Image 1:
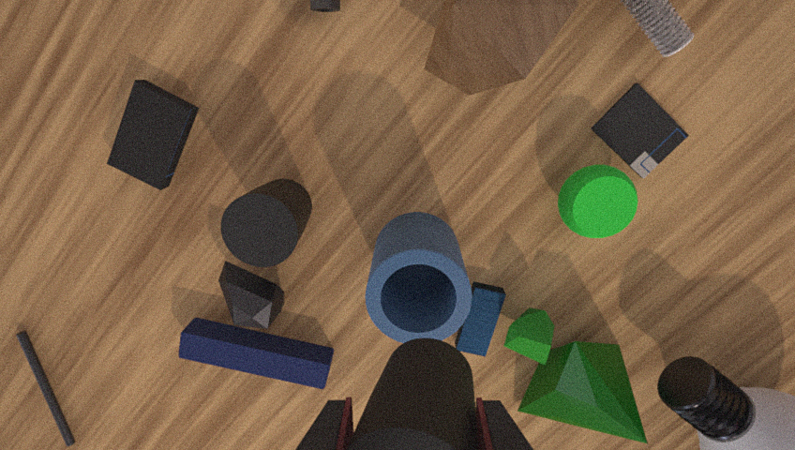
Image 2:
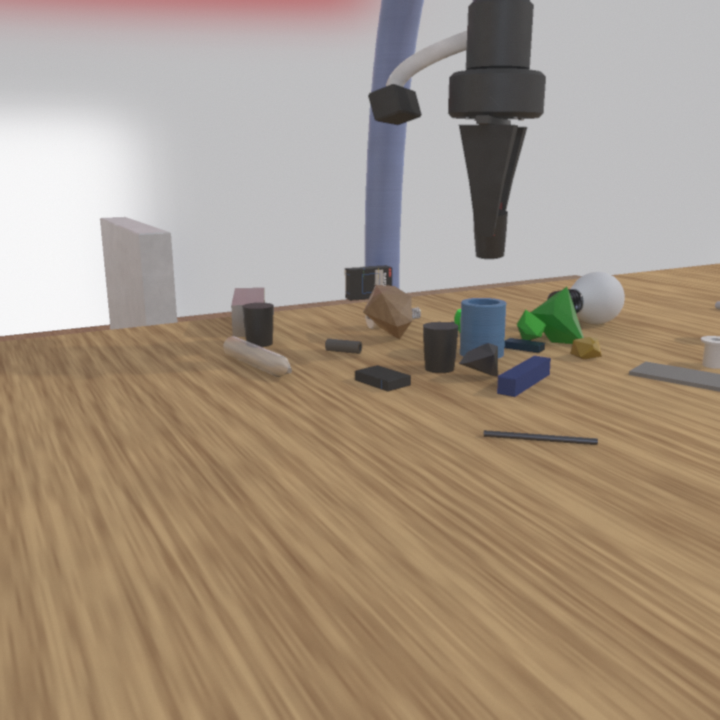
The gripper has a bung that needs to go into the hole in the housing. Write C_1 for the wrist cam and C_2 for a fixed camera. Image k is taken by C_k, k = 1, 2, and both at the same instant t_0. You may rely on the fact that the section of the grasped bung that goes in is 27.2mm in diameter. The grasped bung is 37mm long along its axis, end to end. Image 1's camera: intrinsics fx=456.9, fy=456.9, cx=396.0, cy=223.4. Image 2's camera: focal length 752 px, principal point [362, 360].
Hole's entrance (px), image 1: [418, 299]
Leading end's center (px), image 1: [429, 375]
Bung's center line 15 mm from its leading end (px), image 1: [421, 412]
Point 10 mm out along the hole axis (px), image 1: [418, 312]
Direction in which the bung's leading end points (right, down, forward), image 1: [0.19, -0.30, 0.94]
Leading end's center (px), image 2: [489, 255]
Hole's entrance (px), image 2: [483, 301]
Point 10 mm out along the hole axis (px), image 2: [484, 290]
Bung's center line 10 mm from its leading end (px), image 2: [490, 243]
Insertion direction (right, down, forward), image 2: [0.00, 0.96, 0.27]
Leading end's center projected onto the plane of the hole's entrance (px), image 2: [488, 301]
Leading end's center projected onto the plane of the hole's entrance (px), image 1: [424, 307]
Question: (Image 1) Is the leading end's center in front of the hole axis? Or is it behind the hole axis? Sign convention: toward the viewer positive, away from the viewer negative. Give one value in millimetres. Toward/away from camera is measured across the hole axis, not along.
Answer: -3.4
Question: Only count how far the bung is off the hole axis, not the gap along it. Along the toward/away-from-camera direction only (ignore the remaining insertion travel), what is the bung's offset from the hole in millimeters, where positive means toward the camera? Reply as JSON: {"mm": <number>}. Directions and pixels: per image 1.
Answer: {"mm": -3.4}
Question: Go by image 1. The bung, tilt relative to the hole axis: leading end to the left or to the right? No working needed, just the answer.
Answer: Right
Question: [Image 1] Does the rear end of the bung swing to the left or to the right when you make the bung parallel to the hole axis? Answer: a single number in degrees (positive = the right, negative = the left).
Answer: 8.9
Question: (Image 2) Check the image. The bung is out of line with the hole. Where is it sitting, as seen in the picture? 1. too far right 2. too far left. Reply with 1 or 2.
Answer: 1
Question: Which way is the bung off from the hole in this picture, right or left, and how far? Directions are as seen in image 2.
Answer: Right, 3.7 mm
